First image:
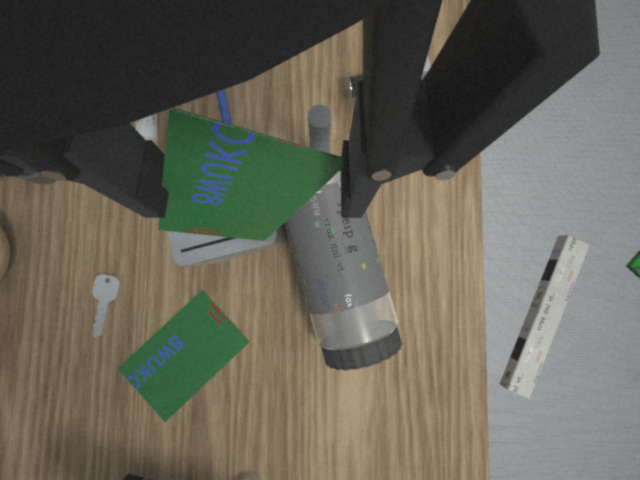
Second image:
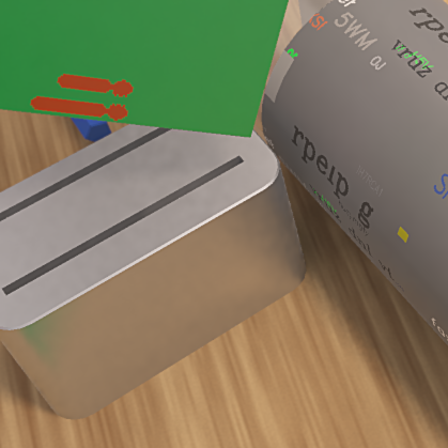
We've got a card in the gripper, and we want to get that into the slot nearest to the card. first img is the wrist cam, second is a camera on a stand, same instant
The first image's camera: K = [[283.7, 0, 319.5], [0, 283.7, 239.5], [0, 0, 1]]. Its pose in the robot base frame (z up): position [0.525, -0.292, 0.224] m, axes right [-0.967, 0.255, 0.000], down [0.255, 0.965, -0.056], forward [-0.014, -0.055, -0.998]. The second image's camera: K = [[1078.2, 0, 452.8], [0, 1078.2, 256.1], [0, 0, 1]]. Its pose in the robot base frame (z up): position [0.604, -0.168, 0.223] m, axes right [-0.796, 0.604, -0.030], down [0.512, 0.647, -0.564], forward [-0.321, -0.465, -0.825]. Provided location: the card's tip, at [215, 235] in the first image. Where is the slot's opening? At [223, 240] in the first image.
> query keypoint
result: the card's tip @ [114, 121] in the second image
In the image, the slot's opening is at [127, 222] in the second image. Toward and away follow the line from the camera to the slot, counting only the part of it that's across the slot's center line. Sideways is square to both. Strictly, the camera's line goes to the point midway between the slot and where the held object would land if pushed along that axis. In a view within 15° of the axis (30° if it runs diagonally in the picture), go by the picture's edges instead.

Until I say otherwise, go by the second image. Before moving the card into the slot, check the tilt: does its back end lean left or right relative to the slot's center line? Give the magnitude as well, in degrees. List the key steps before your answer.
Tip at [114, 121]
20 mm back along its center line: [135, 22]
If it were straight, that would be at [80, 44]
The difference has a component of 60.0 px right
At about 5.8 px/mm, that's 60.0 / 5.8 = 10.3 mm
Its back end leans asin(10.3 / 20) = 31° that way, so its tip points left
Final answer: Right, 31°

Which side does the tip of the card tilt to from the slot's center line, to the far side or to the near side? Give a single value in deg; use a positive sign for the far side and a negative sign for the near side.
-15

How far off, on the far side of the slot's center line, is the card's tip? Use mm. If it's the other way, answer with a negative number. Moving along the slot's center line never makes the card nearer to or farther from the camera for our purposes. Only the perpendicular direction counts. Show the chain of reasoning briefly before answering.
The second image: tip at [114, 121], slot at [127, 222]
The first image: tip at [215, 235], slot at [223, 240]
Let g be the gap along the axis, d the offset away from the second image's camera, and s the offset to the right in the second image
s ≈ 5.7 mm
In the second image it looks 18.2 mm out along the axis: 0.65 g + 0.76 d - 0.01 s = 18.2
In the first image it looks -1.9 mm across the axis (down is positive): -0.97 d - 0.25 s = -1.9
Solving: g = 27.5 mm, d = 0.5 mm
Final answer: 0.5

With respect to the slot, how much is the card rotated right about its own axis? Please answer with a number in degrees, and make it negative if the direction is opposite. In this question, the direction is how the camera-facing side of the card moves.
-15
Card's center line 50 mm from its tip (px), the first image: [240, 193]
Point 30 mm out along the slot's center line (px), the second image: [82, 126]
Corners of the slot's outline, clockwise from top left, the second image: [2, 287], [238, 155], [243, 161], [7, 295]
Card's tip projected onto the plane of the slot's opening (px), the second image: [152, 210]
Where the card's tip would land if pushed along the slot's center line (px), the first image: [231, 238]
